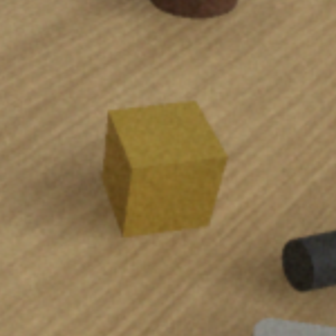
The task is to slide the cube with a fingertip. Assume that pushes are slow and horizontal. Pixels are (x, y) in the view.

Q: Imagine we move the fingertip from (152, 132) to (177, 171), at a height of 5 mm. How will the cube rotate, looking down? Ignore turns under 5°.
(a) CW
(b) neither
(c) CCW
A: a

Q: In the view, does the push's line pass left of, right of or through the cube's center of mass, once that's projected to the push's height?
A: Right of it

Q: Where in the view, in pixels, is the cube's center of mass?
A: (159, 169)

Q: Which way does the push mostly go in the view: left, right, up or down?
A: down
